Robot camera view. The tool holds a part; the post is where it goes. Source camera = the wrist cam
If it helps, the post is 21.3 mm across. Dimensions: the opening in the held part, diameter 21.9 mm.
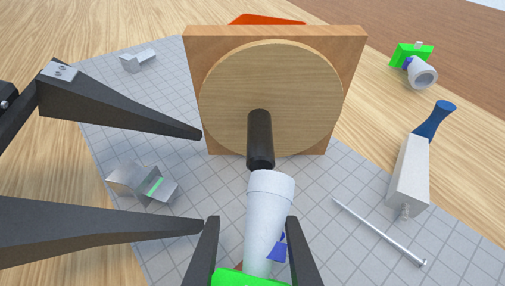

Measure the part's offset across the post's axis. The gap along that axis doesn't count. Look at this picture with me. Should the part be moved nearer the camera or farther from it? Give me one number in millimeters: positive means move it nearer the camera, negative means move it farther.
+3.9 mm
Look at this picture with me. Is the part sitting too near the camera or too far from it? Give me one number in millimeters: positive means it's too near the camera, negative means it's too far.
-3.9 mm
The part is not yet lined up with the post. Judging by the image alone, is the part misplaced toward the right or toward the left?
Toward the right
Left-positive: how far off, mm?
-7.9 mm
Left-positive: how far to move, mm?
7.9 mm
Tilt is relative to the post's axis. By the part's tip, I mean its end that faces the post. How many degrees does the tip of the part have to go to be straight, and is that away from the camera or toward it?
13°, away from the camera
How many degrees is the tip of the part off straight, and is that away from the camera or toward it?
13°, toward the camera
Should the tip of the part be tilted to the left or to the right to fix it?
The tip should be tilted to the left.
